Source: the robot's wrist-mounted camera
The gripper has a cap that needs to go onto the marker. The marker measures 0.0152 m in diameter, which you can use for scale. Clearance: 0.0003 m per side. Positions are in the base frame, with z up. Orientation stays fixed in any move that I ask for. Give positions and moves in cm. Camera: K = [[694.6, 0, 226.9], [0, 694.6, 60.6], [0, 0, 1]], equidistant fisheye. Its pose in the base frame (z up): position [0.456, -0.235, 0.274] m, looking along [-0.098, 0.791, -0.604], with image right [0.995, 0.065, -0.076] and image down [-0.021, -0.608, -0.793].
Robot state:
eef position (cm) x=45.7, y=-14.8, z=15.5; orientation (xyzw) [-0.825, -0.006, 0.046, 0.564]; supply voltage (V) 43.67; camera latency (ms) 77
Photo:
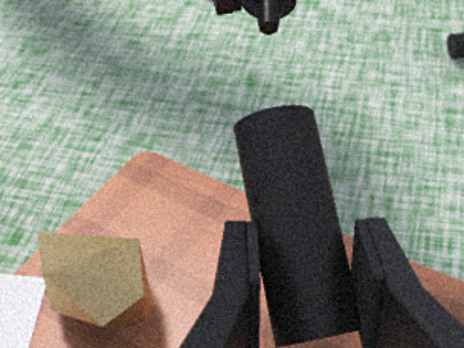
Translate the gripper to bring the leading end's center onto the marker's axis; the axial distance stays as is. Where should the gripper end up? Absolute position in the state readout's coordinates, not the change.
x=45.6, y=-14.9, z=15.8
